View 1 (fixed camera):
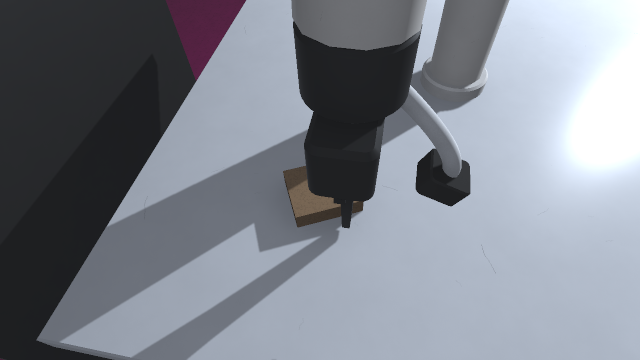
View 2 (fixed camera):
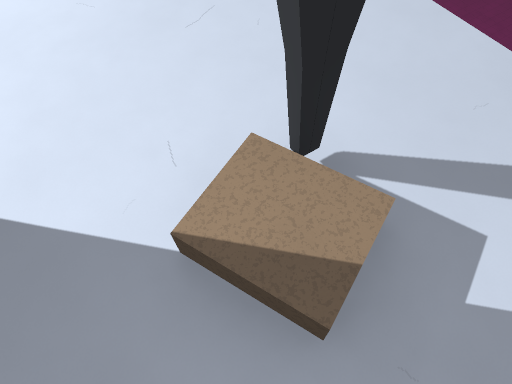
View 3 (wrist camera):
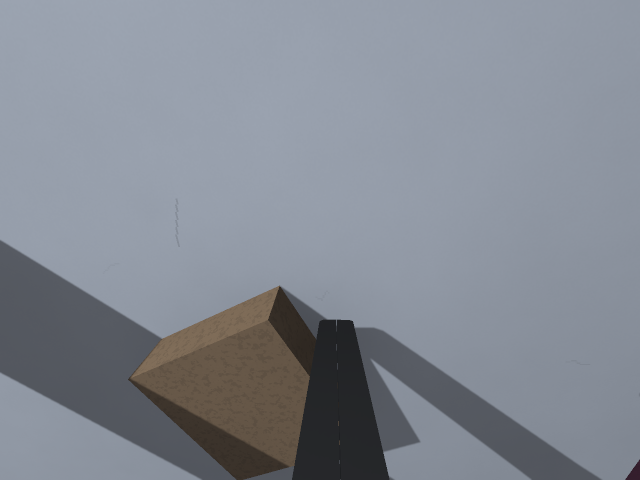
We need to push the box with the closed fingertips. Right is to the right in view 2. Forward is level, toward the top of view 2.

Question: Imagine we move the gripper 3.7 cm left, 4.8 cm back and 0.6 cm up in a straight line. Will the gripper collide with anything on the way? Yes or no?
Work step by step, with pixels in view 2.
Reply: Path of the gripper's tip: (304, 149) to (227, 230)
Height above the table: 0.7 cm to 1.3 cm
After 0.6 cm, a finger hits the box at (292, 151).
Answer: Yes
